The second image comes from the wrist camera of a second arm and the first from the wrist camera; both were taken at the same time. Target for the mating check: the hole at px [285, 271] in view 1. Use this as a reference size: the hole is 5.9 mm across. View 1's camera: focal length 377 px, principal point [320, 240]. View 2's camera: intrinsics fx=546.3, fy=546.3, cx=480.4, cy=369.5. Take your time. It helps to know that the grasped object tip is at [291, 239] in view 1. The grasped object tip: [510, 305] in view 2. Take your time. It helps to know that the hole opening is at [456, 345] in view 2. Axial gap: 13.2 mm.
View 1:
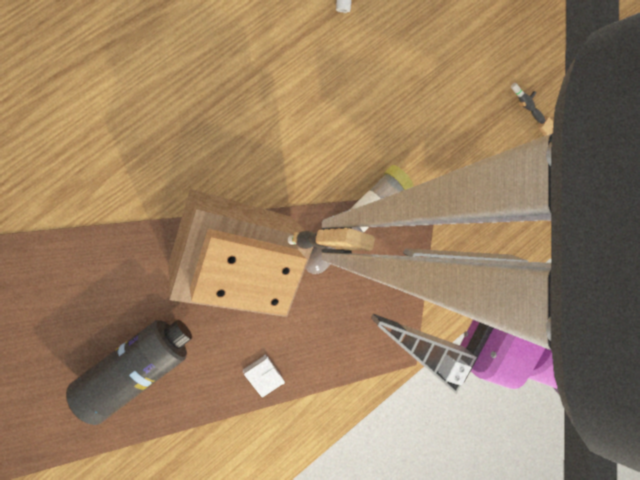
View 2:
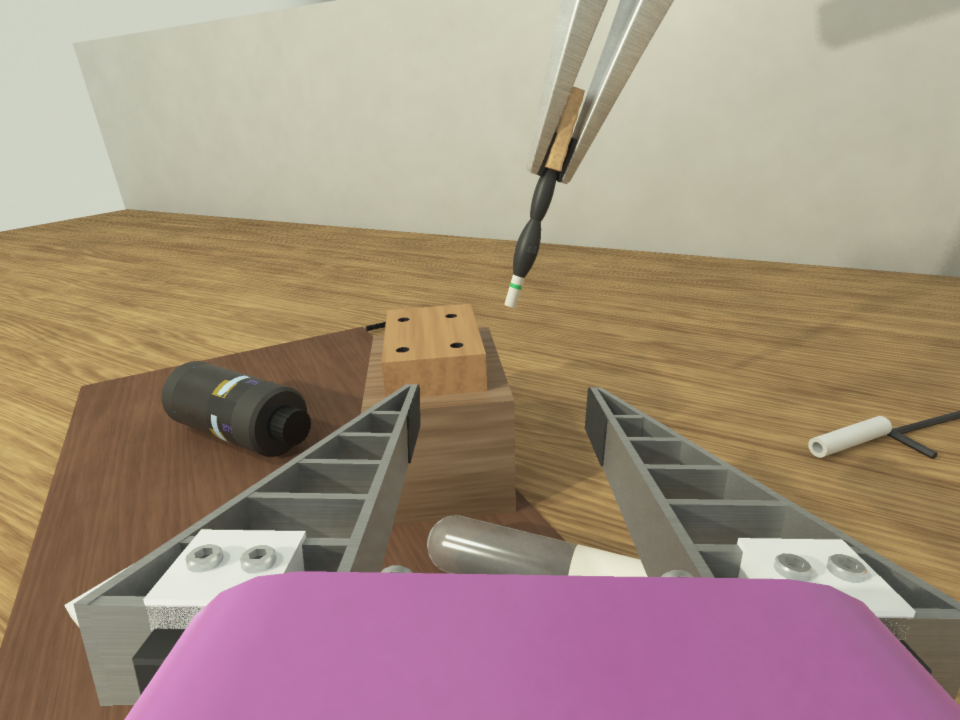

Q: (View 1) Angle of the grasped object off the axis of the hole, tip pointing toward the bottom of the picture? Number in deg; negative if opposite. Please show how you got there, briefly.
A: Tip at [291, 239]
50 mm back along its center line: [321, 239]
If it were straight, that would be at [321, 272]
The difference has a component of 30.3 px toward the top of the picture
At about 1.82 px/mm, that's 30.3 / 1.82 = 16.6 mm
Its tail end leans asin(16.6 / 50) = 19° that way, so its tip points toward the bottom of the picture
Answer: 19
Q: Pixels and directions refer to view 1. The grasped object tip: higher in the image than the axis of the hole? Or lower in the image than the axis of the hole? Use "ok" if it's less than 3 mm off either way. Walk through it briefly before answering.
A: Tip at [291, 239], hole at [285, 271]
Gap along the axis ≈ 13.2 mm
Pushed straight in, it lands at [285, 233]
Its miss has a component of 37.9 px toward the top of the picture
Scale that way ≈ 1.38 px/mm
Offset = 37.9 / 1.38 = 27.5 mm
Answer: Higher
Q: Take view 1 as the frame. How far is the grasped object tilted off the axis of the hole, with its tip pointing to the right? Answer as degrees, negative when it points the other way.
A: -2
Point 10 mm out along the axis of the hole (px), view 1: [290, 277]
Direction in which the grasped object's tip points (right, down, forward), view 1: [-0.37, 0.00, 0.93]
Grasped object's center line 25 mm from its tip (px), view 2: [526, 251]
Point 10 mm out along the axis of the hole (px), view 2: [455, 324]
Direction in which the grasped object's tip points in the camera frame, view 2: [-0.27, 0.92, 0.30]
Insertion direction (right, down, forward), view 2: [0.04, 0.90, 0.44]
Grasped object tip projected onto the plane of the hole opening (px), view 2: [510, 332]
